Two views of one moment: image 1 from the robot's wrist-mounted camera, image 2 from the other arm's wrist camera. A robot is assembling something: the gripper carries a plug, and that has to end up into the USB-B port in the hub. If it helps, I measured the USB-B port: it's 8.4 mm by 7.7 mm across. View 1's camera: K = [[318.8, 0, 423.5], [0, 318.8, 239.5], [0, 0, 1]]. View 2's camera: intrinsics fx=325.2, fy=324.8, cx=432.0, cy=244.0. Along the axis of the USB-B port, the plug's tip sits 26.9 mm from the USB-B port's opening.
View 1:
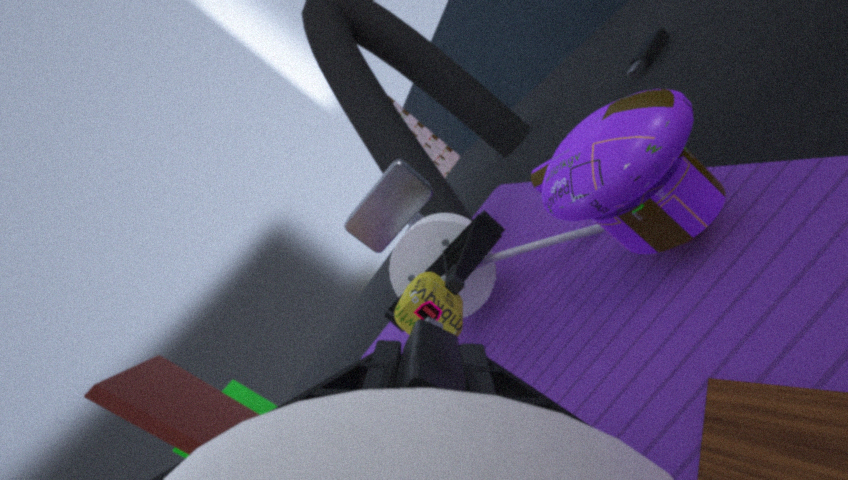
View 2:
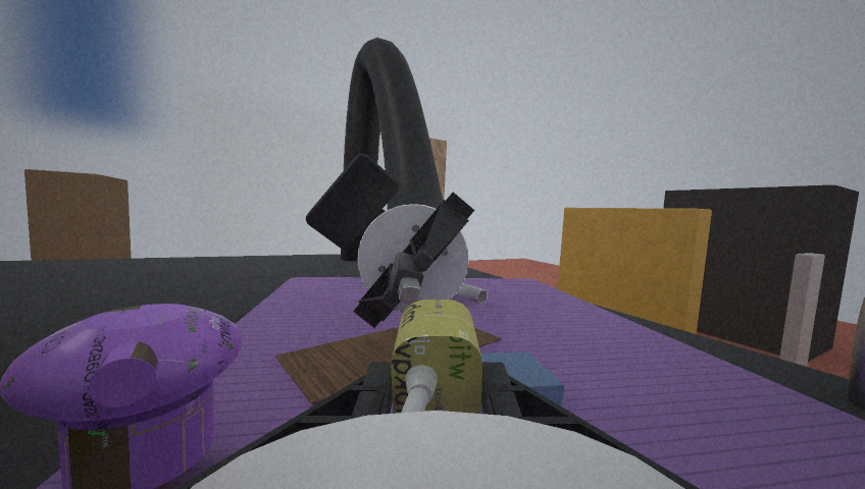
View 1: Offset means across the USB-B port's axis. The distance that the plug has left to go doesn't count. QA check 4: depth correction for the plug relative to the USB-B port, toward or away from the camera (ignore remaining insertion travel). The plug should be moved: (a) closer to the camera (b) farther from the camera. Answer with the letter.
b

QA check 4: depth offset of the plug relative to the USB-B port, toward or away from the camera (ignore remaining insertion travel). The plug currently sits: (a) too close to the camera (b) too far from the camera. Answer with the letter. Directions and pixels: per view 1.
a

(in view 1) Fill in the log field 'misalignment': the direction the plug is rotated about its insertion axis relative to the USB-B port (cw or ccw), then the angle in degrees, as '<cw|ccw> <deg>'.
ccw 16

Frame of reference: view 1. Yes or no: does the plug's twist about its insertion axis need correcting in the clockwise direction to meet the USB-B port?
Yes

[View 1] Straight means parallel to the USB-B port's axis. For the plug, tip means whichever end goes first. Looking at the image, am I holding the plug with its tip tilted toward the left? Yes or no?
Yes

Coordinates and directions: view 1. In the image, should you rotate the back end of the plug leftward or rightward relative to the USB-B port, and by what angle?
Leftward, 4°

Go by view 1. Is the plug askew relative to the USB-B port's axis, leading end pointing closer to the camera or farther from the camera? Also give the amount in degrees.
8° farther

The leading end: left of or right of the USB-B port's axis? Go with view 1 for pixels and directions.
right

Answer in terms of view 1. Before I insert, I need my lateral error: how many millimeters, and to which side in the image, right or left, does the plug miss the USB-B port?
2.2 mm, right
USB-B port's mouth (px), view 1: (429, 312)
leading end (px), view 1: (431, 329)
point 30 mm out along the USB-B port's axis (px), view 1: (419, 350)
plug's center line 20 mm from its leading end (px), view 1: (430, 355)
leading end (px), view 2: (409, 295)
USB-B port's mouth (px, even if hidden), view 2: (424, 330)
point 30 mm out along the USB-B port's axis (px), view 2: (427, 296)
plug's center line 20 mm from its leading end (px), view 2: (406, 279)
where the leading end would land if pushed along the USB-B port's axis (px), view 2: (403, 326)
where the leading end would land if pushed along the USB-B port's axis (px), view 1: (437, 299)

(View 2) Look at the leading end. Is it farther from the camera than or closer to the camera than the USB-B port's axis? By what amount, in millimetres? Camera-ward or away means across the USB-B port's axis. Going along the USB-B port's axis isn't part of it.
0.6 mm closer

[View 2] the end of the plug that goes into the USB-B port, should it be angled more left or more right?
left
